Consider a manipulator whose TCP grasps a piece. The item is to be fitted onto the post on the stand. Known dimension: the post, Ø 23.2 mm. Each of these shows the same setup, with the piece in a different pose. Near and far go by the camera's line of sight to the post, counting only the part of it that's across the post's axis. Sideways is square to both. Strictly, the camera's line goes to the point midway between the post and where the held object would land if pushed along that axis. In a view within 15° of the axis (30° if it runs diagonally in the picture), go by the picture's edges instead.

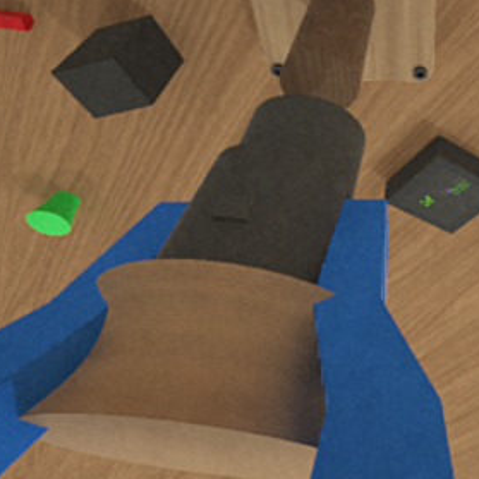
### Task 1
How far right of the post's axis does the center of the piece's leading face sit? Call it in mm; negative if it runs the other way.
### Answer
1.2
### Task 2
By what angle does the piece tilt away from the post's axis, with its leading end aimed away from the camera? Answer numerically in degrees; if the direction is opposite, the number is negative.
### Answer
-8
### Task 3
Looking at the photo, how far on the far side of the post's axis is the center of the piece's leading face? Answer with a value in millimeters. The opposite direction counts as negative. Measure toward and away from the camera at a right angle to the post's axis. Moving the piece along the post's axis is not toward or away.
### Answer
3.0

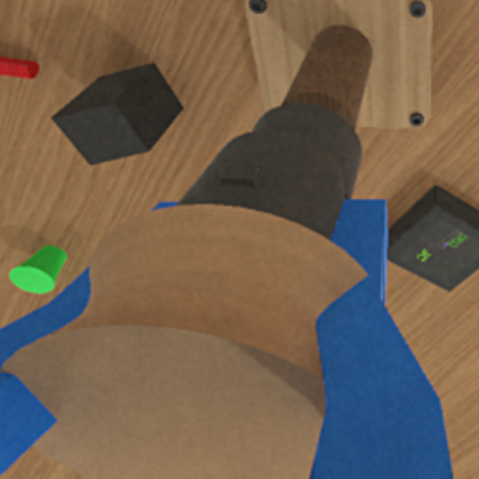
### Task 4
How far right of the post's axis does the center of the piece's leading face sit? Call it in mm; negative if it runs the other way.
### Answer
0.0
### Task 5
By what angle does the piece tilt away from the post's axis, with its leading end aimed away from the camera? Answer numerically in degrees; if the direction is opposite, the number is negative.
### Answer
-1
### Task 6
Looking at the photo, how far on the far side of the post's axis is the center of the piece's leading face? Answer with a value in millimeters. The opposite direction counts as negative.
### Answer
-0.1

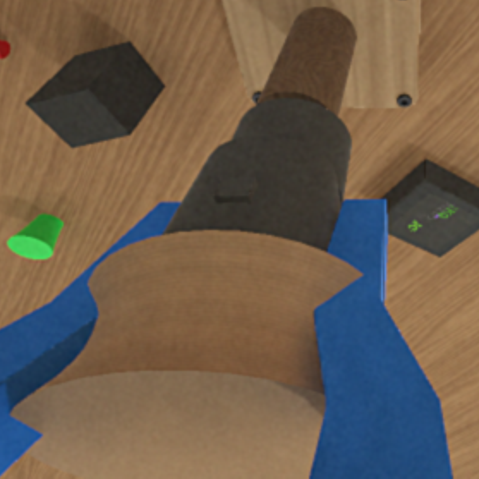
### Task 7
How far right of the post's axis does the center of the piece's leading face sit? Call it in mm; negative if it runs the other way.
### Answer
1.7
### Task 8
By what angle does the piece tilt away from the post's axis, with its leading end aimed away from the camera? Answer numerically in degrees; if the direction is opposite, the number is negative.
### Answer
1
